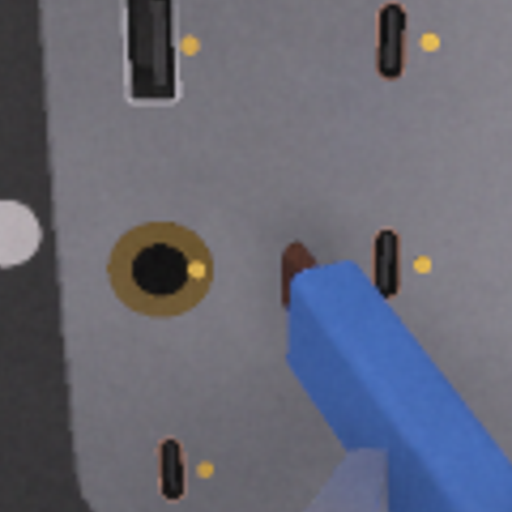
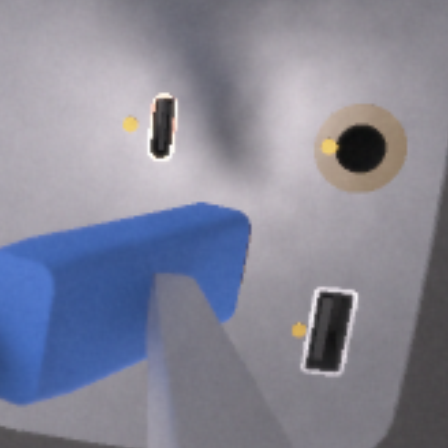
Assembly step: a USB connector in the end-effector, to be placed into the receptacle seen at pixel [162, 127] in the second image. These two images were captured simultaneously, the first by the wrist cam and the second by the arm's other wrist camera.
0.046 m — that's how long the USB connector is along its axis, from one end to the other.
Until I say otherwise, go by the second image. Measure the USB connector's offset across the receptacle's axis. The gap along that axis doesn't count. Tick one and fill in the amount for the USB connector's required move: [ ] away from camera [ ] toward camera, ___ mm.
Toward camera, 7.2 mm
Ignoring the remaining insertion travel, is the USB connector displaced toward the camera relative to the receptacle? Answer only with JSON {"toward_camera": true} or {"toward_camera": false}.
{"toward_camera": false}
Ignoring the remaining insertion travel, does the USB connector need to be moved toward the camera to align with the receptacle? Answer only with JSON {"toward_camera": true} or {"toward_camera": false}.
{"toward_camera": true}
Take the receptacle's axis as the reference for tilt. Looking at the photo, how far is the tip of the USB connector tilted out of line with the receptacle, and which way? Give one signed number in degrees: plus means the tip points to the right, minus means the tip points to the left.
23°
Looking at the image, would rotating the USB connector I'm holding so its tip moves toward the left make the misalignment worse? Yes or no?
No
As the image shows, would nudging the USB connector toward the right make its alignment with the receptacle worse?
Yes
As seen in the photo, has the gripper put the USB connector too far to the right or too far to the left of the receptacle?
It has put it too far to the right.
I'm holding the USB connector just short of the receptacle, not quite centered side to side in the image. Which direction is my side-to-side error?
Rightward.
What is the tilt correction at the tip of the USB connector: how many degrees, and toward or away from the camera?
11° toward the camera
